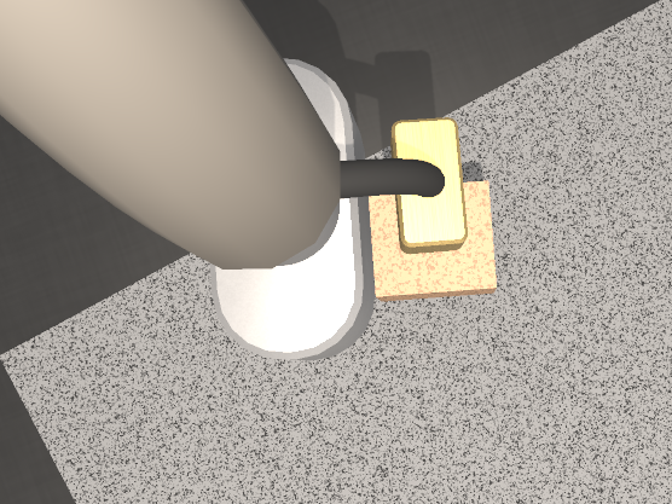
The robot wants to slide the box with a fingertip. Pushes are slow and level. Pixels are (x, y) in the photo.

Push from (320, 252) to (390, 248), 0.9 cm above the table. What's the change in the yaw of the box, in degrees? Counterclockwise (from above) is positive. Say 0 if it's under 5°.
0
